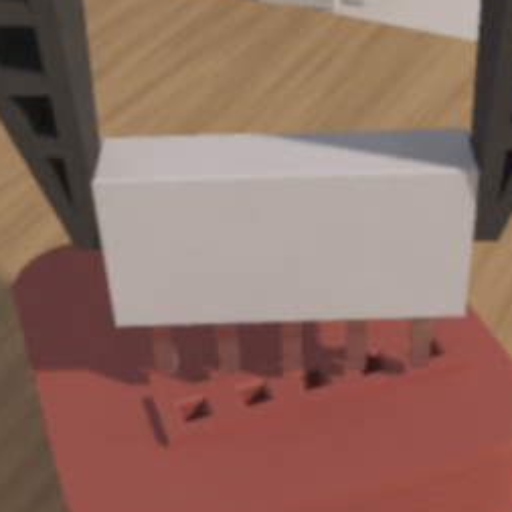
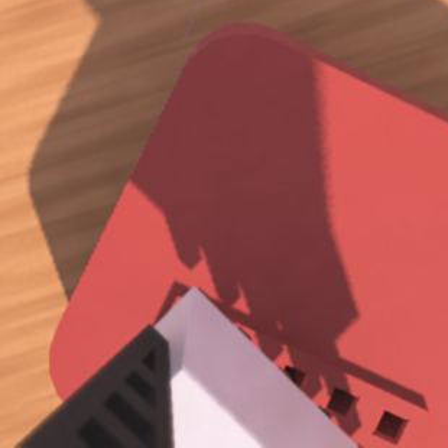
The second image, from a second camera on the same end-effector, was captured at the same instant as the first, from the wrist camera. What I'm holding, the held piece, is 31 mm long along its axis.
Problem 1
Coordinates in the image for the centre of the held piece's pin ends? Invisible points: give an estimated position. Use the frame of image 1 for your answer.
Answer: (292,365)
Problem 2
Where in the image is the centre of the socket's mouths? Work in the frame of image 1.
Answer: (313,377)
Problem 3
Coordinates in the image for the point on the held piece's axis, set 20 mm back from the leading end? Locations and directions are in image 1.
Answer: (287,236)
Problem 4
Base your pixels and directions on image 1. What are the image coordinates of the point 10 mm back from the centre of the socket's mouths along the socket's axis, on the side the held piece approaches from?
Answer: (312,317)
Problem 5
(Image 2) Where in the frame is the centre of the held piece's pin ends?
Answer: (279,377)
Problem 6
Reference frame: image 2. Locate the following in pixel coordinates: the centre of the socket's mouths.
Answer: (291,381)
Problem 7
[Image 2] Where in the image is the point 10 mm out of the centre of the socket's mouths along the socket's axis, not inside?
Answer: (296,421)
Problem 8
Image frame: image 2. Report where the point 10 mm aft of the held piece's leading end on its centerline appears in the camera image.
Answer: (282,417)
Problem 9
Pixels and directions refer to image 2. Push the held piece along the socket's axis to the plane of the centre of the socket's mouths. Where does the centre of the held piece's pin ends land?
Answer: (278,369)
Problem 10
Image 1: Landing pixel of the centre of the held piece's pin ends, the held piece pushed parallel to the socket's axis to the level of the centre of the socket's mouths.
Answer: (293,378)
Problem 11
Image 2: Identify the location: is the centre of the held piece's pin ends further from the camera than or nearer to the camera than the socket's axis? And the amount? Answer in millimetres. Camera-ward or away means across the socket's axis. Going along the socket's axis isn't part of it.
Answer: 1.9 mm nearer
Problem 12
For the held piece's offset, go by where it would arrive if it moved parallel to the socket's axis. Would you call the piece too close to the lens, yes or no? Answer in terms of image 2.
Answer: Yes
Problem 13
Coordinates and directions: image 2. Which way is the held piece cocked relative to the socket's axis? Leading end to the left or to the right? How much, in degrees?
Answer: 0°
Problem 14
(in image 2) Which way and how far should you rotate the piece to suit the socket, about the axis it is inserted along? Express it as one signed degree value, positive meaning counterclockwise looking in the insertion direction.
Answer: +19°
